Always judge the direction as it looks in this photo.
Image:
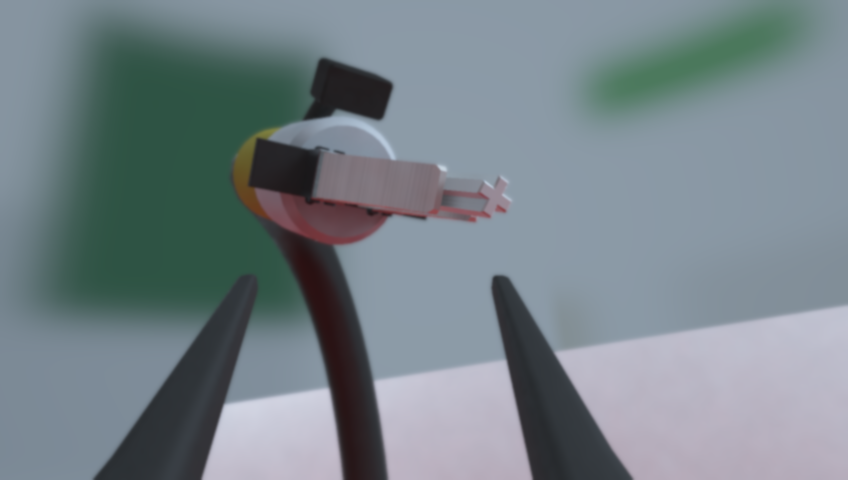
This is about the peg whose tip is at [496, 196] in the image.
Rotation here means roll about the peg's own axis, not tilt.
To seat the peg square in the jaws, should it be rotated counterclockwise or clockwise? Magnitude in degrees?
19° counterclockwise
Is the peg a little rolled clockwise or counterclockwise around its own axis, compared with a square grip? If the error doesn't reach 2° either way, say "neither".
Clockwise
